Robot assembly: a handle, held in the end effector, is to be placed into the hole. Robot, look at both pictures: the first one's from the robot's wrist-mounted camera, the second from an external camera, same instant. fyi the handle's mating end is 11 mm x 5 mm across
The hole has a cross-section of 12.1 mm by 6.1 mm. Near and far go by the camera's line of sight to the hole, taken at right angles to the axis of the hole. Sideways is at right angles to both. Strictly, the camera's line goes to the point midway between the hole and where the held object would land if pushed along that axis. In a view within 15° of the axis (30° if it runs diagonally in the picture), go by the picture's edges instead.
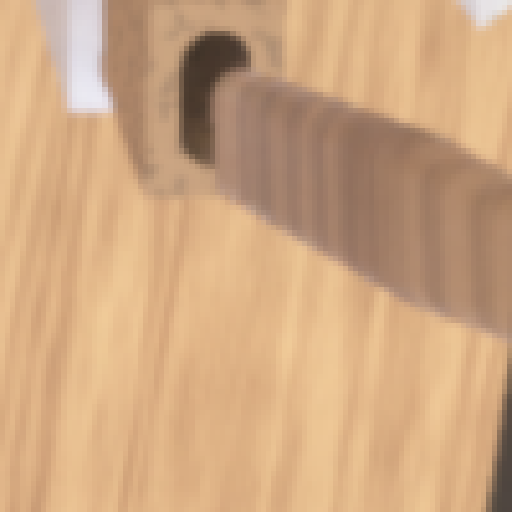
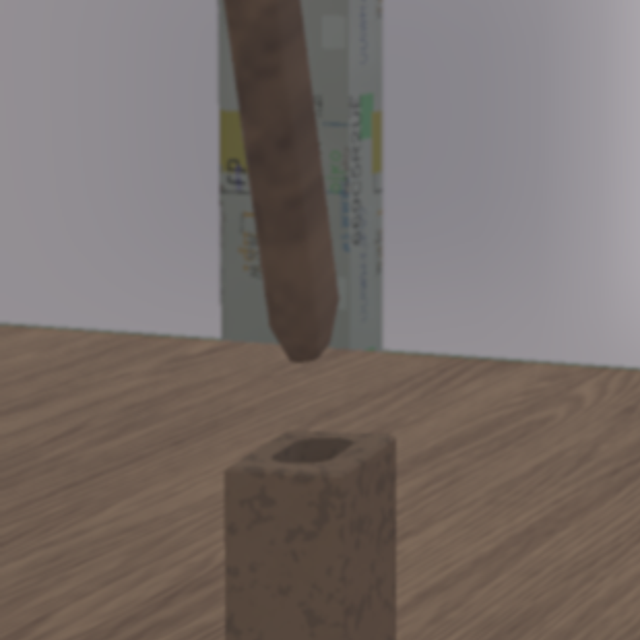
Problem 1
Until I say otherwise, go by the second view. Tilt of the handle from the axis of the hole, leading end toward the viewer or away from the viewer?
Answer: away

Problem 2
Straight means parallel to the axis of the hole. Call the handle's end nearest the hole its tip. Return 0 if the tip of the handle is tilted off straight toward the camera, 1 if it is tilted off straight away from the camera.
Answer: 1

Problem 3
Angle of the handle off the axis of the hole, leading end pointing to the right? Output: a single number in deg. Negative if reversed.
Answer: +6.8

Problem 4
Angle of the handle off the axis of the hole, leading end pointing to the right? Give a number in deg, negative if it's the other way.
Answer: +6.8

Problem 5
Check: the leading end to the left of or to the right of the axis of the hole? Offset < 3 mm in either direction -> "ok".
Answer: ok
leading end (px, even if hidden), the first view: [235, 132]
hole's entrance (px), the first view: [215, 98]
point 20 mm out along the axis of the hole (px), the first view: [249, 170]
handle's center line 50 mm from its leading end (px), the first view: [386, 202]
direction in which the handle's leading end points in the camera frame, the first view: [-0.12, 0.05, 0.99]
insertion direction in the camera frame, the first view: [-0.06, -0.15, 0.99]
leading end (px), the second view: [309, 350]
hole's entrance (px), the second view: [313, 450]
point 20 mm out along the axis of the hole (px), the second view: [312, 250]
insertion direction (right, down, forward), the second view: [-0.03, 0.99, 0.14]
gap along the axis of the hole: 10.0 mm
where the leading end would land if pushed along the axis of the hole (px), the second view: [310, 450]
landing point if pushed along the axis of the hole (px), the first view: [218, 97]
